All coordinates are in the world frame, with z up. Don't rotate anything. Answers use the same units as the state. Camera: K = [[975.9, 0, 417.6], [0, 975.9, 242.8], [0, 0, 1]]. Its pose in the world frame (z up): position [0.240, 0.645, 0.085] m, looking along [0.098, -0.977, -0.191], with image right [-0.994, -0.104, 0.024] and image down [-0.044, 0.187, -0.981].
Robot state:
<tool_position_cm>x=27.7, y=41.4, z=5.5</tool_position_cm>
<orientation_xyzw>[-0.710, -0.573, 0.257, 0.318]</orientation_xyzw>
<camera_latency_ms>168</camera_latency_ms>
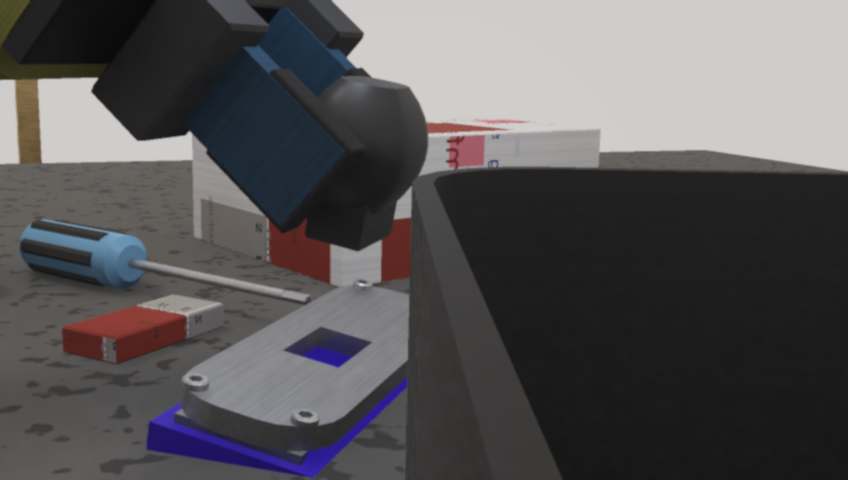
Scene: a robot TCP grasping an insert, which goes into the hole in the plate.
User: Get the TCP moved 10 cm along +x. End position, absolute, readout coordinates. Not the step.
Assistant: x=37.7, y=41.4, z=5.5
